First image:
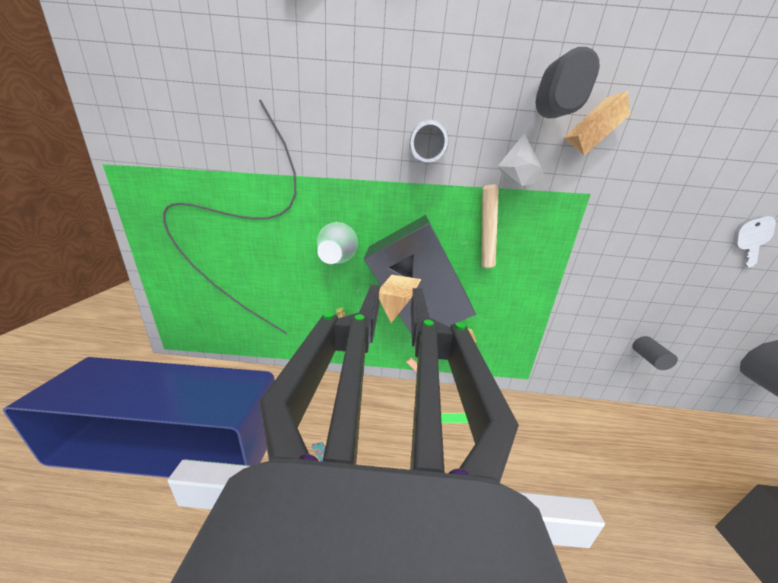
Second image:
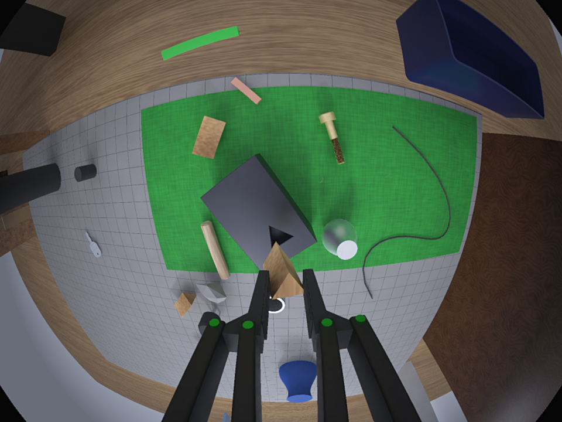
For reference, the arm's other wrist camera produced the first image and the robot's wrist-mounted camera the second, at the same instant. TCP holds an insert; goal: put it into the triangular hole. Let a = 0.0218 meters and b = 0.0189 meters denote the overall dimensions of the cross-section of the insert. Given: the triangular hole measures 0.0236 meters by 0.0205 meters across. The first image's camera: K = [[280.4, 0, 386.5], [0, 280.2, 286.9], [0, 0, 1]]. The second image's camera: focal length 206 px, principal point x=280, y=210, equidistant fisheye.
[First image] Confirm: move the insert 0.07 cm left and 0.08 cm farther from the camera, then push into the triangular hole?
Not yet. That move goes the wrong way. Swing the insert's rear end 12° right and 4° farther from the camera, pivoting on its tip. Roll it 33° counterclockwise, as seen from its rear end. Move the insert 0.07 cm left and 0.08 cm closer to the camera. Then push it straight in.
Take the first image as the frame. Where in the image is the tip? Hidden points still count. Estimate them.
x=405, y=285
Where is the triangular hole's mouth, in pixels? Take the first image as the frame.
x=404, y=268
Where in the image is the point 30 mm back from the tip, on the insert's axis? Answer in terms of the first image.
x=395, y=300
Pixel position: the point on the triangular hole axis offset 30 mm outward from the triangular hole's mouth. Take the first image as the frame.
x=404, y=282
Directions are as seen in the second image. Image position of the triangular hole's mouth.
x=278, y=237
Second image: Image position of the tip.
x=276, y=256
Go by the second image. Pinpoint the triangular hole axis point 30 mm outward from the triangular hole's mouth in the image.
x=277, y=254
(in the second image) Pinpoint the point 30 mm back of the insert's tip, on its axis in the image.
x=286, y=281
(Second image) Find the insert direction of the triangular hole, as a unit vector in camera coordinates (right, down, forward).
[0.01, -0.30, 0.95]
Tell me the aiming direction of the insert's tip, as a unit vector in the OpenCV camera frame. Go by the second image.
[-0.22, -0.34, 0.92]
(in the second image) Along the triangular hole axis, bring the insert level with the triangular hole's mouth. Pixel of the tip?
x=277, y=237
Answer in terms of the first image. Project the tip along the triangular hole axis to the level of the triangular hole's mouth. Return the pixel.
x=405, y=269
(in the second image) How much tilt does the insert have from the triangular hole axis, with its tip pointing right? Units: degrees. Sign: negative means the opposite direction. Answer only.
-13
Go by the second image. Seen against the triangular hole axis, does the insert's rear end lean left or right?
right
